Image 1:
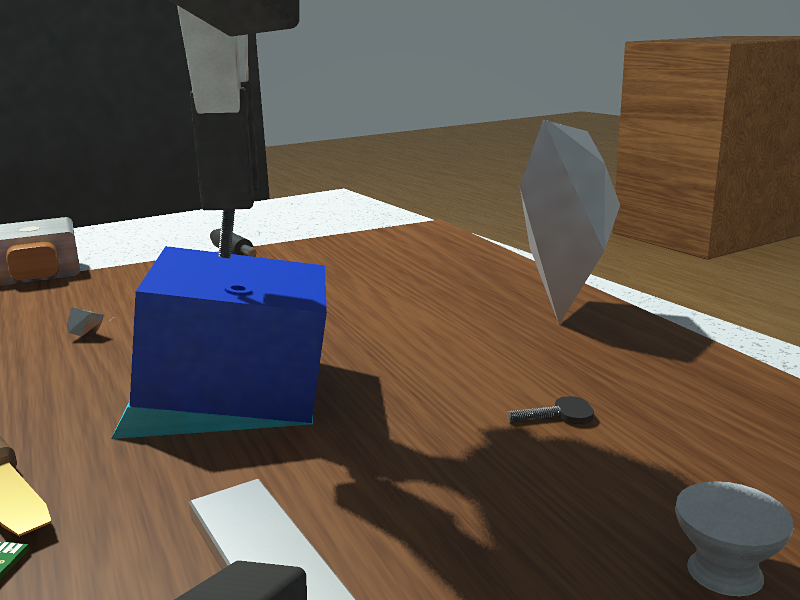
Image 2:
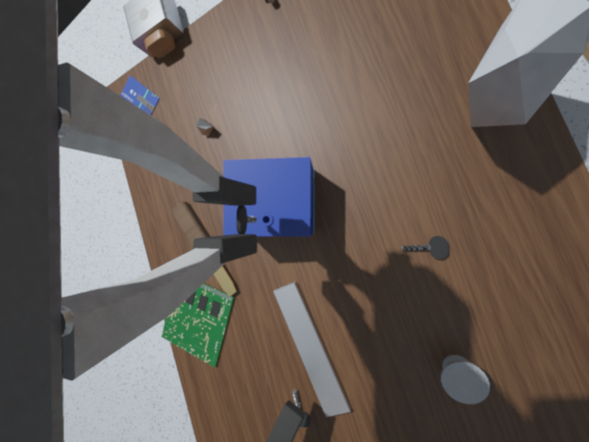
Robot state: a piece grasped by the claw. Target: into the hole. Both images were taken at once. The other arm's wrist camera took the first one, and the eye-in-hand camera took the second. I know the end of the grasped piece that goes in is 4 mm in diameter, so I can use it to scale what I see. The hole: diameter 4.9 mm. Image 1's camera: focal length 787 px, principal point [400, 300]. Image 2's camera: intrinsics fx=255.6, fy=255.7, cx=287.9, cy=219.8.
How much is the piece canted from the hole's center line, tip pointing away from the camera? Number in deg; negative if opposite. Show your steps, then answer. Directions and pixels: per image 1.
If it were straight, the piece would be seen about 73° from end-on
It's seen about 73° from end-on
Its rear end leans 73 - 73 = 0°
Answer: 0
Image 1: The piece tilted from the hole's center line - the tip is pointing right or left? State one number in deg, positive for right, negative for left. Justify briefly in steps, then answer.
Tip at [224, 256]
10 mm back along its center line: [227, 226]
If it were straight, that would be at [227, 226]
The difference has a component of 0.0 px left
At about 3.33 px/mm, that's 0.0 / 3.33 = 0.0 mm
Its rear end leans asin(0.0 / 10) = 0° that way
Answer: 0
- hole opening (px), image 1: [238, 288]
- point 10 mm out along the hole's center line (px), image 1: [241, 258]
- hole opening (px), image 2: [266, 219]
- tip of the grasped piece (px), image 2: [254, 219]
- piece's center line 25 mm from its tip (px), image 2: [240, 219]
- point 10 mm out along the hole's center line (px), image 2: [262, 219]
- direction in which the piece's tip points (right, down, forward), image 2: [0.15, -0.01, 0.99]
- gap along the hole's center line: 9.7 mm
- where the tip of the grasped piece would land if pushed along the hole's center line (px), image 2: [258, 219]
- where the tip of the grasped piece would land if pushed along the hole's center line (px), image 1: [221, 286]
